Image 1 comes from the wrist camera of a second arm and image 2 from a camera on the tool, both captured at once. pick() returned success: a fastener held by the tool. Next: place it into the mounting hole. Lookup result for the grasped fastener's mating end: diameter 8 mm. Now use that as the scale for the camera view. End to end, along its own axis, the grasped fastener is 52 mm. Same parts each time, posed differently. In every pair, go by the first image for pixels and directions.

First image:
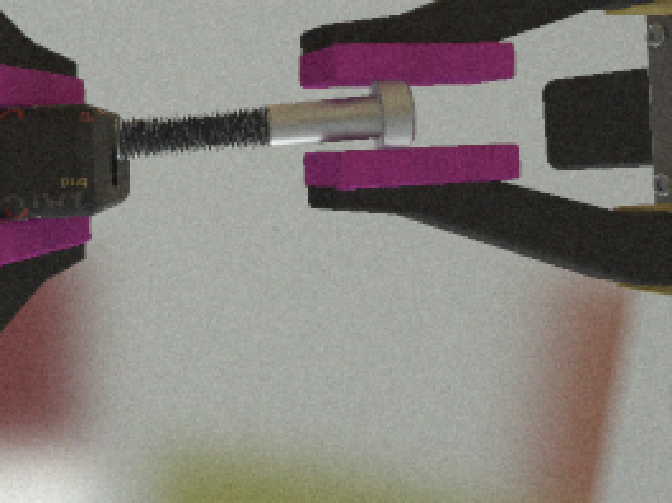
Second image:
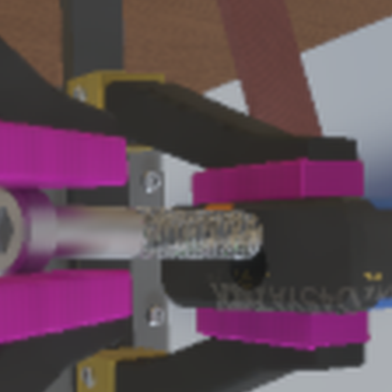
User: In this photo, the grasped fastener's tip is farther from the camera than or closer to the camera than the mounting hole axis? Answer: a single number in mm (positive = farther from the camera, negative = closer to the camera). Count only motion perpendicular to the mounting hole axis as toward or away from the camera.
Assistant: +0.4
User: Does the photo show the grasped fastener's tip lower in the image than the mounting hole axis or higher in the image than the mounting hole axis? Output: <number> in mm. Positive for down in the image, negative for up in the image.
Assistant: -4.9
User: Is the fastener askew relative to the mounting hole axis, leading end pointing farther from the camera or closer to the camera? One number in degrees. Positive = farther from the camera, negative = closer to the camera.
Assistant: -2
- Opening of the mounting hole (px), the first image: [114, 166]
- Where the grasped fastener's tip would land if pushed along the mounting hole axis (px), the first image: [113, 140]

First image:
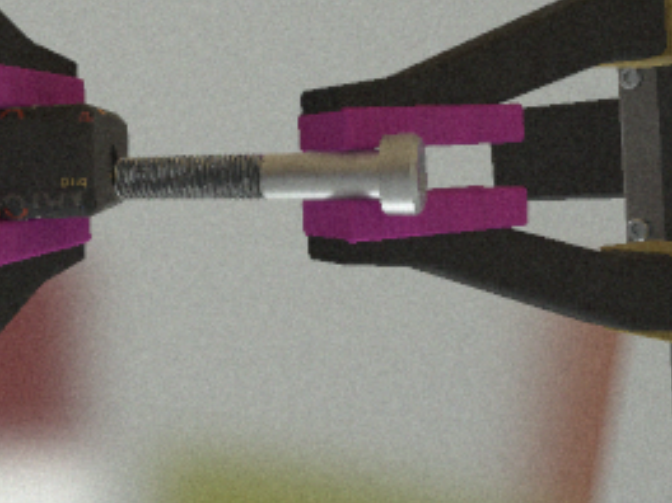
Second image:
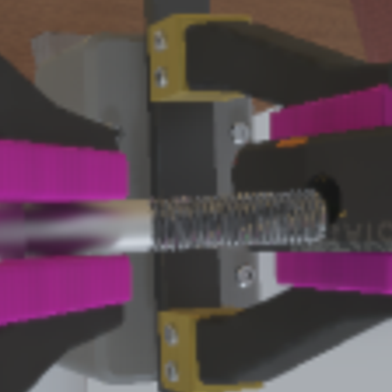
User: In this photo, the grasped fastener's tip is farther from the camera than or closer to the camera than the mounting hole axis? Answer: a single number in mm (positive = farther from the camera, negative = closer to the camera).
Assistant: +0.2
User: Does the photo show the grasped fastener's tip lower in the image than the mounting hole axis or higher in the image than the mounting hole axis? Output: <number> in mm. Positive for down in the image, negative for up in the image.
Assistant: +2.3
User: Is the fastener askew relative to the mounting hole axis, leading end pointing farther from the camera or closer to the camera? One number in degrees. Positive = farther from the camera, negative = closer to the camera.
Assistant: +20
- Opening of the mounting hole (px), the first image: [114, 166]
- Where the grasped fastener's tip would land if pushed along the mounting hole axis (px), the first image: [114, 178]

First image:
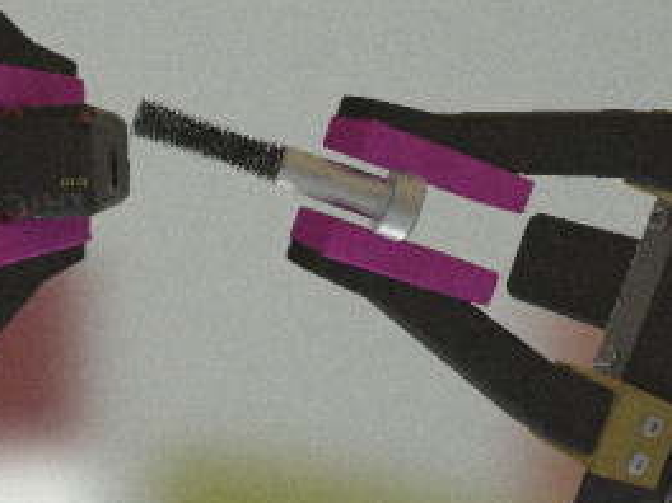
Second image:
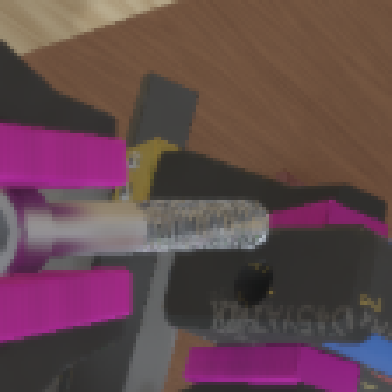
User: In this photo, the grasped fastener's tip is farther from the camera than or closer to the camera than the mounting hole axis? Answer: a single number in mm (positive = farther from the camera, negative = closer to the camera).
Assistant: +1.4
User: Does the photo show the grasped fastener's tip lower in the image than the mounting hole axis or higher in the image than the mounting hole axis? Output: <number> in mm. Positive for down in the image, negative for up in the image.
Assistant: -9.1
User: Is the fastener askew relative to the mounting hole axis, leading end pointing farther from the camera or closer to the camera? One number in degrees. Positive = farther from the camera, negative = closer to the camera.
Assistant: -1
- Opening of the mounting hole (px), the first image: [114, 166]
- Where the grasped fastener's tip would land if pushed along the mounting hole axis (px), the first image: [112, 117]

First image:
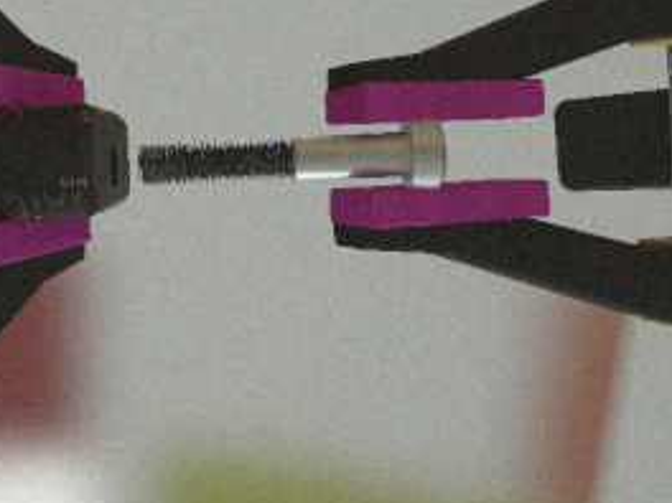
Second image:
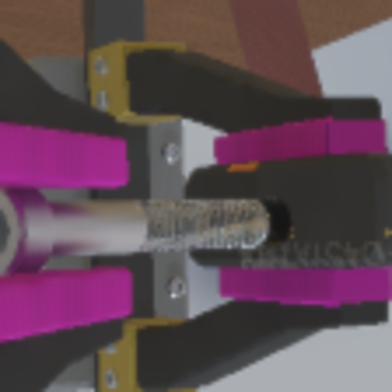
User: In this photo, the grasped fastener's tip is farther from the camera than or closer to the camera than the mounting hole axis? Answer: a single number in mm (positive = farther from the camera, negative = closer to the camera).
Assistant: 0.0
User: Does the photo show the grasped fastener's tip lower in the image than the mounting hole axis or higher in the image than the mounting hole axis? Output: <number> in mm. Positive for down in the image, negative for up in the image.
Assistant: 0.0
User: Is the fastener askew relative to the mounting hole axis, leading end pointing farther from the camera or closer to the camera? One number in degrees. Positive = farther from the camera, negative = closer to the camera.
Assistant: 0
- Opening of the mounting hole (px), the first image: [114, 166]
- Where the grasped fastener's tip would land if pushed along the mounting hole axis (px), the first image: [114, 166]

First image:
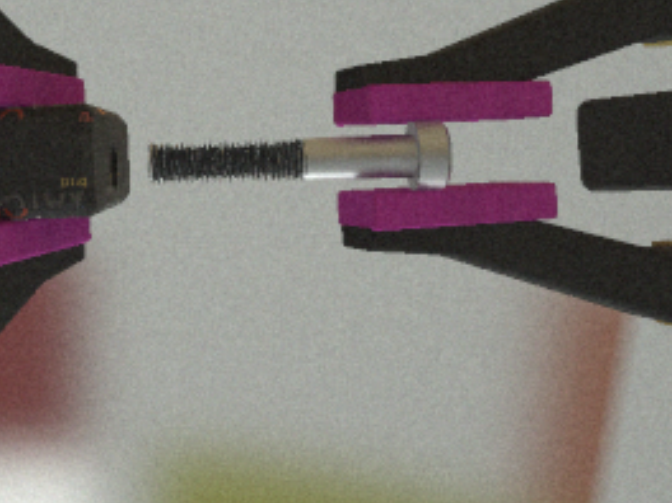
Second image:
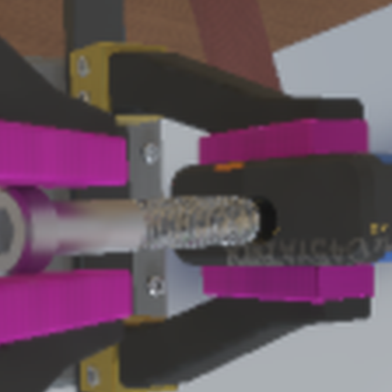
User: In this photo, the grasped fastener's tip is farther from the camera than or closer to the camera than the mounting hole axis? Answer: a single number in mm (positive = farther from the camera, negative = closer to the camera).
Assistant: +2.0
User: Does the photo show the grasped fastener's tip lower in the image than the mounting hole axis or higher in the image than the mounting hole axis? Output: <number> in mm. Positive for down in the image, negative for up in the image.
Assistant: -0.2
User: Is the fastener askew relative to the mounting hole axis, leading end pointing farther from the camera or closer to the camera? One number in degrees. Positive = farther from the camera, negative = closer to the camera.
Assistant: -1
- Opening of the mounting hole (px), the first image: [114, 166]
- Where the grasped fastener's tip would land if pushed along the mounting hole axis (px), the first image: [115, 165]

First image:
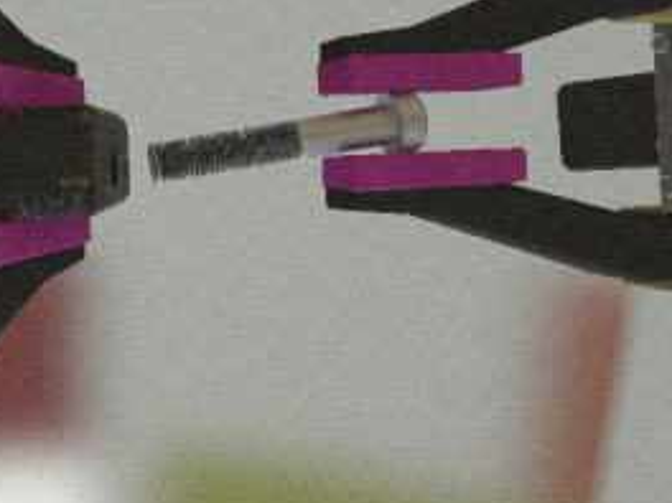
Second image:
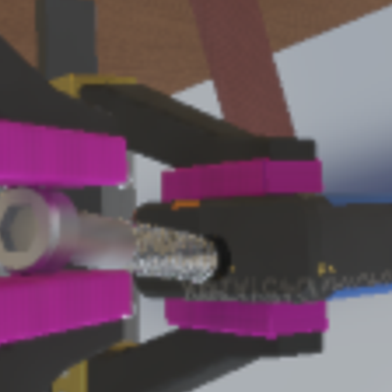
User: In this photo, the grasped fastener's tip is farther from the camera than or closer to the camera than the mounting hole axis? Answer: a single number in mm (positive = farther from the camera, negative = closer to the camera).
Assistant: +2.7
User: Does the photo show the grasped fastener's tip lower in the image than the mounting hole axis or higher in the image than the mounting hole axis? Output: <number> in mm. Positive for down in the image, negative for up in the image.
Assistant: -0.1
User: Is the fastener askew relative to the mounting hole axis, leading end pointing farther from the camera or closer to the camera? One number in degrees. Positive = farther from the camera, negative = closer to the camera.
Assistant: -16
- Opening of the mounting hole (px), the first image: [114, 166]
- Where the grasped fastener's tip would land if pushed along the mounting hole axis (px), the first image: [116, 165]
